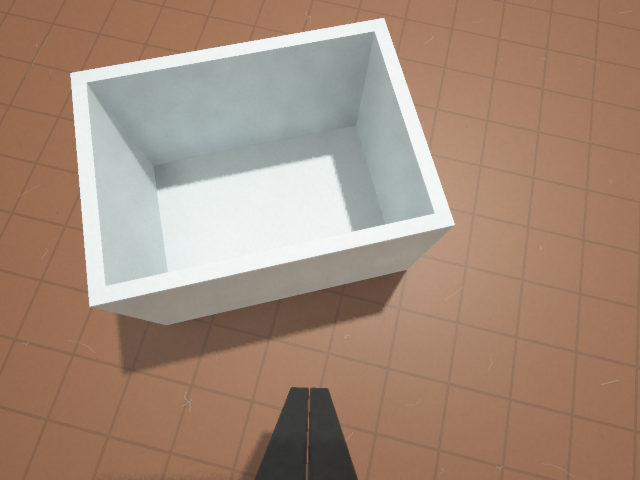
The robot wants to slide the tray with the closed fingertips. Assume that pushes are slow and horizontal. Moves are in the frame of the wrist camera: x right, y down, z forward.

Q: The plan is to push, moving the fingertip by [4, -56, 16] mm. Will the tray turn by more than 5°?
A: Yes

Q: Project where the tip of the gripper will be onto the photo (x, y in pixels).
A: [325, 172]

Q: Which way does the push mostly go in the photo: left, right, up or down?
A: up
